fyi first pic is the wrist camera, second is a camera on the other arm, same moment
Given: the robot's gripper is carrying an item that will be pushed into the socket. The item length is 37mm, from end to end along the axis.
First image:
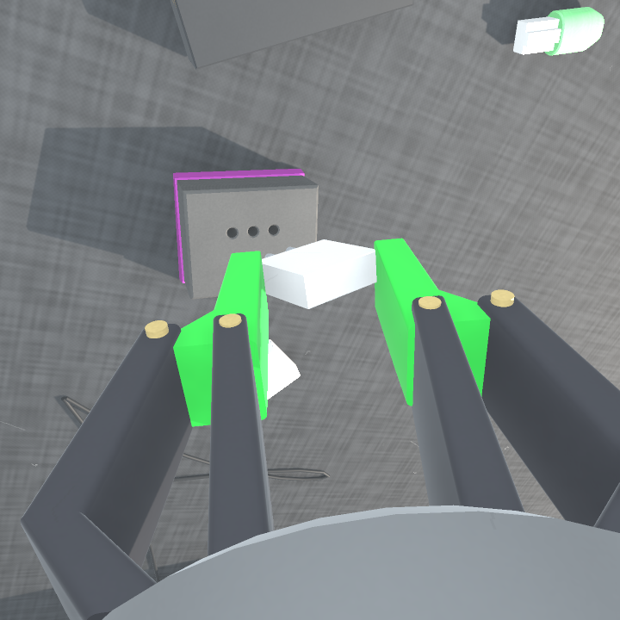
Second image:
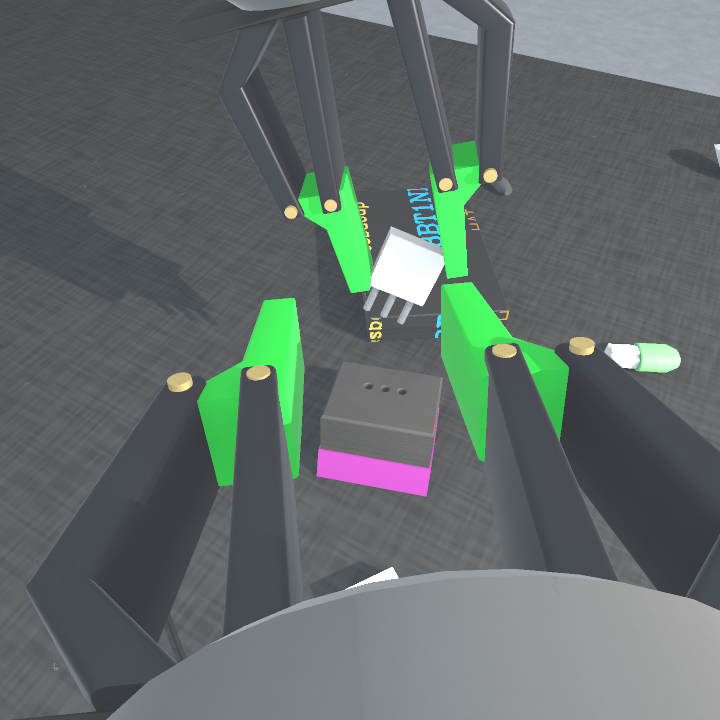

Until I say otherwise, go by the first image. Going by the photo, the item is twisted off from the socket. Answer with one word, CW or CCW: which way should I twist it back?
CW
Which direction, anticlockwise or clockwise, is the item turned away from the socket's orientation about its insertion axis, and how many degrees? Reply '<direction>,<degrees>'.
anticlockwise,7
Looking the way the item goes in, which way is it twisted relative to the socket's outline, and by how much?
Counterclockwise, 7°
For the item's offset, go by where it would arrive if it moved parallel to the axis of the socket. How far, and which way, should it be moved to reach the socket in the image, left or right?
4 mm right
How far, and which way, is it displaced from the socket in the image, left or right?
4 mm left
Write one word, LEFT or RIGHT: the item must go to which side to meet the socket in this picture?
RIGHT
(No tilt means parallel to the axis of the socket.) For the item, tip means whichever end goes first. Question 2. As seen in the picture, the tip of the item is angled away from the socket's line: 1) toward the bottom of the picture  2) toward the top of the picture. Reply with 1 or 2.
1
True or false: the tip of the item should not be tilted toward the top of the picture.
False
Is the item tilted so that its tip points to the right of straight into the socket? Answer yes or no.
no
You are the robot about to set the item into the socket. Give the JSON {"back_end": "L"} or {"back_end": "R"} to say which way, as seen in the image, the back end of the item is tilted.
{"back_end": "R"}
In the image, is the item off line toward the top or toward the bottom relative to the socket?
Toward the top
